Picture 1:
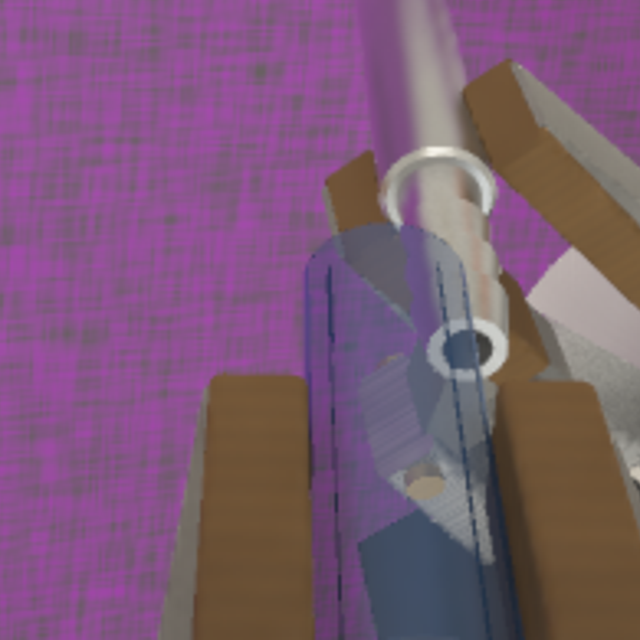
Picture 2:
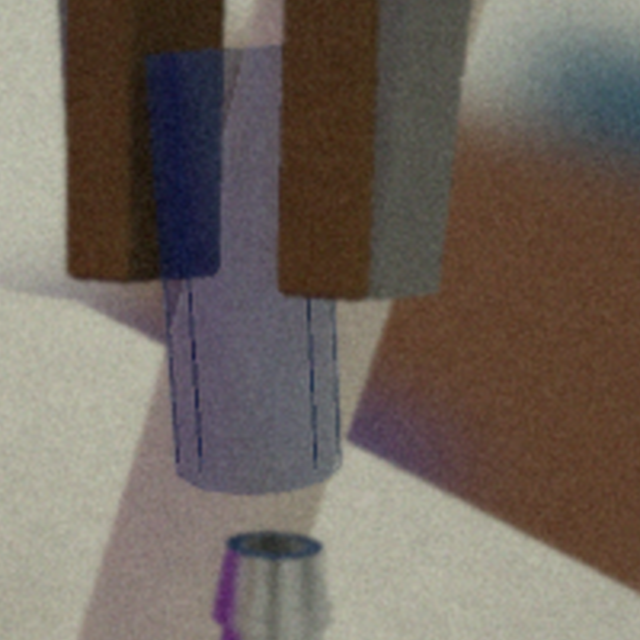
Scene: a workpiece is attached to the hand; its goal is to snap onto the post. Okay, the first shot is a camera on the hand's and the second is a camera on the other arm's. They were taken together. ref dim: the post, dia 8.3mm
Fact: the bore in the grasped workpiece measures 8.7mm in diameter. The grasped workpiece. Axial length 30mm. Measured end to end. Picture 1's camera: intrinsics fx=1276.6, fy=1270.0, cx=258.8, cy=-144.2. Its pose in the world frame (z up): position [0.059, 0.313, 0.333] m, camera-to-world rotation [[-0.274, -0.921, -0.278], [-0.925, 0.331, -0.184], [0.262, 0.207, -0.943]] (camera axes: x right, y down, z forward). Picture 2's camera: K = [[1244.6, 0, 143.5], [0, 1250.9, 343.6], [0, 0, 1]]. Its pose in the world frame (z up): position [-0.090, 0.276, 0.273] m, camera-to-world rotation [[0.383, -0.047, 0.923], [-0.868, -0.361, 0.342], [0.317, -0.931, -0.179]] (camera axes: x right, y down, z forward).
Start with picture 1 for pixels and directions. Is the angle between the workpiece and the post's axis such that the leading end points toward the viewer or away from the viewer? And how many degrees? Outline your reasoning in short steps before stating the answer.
If it were straight, the workpiece would be seen about 40° from end-on
It's seen about 47° from end-on
Its rear end leans 47 - 40 = 7° away from the viewer, so its leading end points toward the viewer
Final answer: Toward, 7°

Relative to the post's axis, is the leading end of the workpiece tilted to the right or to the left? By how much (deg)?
Right, 1°

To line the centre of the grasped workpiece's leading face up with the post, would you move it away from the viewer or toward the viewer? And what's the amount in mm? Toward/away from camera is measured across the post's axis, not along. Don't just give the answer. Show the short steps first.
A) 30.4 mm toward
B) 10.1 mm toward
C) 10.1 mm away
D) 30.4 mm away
Picture 1: leading end at (383, 279), post at (467, 349)
Picture 2: leading end at (258, 467), post at (274, 544)
Let g be the gap along the axis, d the offset away from picture 1's camera, and s the offset to the right in picture 1
s ≈ -5.6 mm
In picture 1 it looks -5.8 mm out along the axis: 0.68 g + 0.73 d + 0.03 s = -5.8
In picture 2 it looks 5.7 mm out along the axis: 0.96 g - 0.26 d - 0.11 s = 5.7
Solving: g = 2.6 mm, d = -10.1 mm
Final answer: C
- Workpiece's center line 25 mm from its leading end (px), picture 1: (412, 603)
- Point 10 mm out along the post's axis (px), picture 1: (486, 447)
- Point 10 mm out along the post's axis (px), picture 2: (278, 394)
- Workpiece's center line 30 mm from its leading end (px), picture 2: (235, 54)
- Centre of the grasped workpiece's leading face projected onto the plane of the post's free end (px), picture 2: (257, 500)
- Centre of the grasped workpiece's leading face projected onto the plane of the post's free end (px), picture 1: (381, 257)

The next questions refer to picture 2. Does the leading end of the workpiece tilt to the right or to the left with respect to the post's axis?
Right

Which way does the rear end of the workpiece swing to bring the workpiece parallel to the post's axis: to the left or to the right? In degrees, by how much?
Right, 4°
